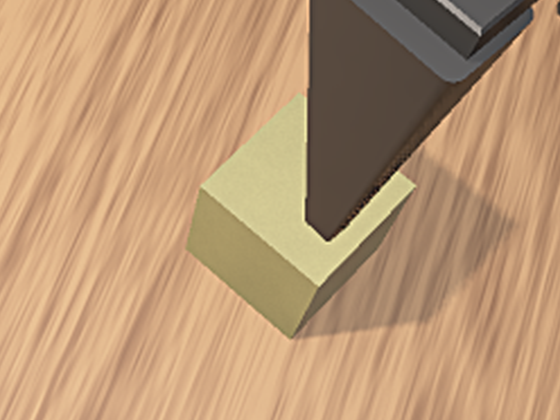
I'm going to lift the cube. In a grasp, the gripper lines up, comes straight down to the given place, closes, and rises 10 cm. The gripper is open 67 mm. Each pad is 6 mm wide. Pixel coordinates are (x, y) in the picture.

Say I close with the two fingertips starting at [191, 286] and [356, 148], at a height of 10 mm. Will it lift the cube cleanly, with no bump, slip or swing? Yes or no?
Yes
